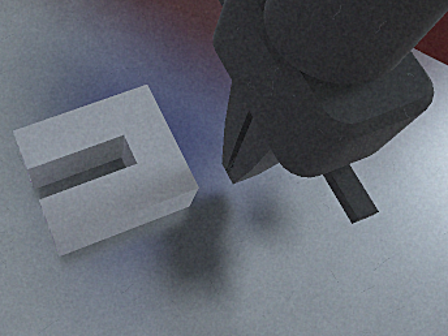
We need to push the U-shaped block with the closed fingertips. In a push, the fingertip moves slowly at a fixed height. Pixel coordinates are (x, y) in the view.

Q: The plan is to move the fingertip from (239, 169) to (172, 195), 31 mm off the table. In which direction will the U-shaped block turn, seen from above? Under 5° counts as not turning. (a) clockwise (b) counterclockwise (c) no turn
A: a
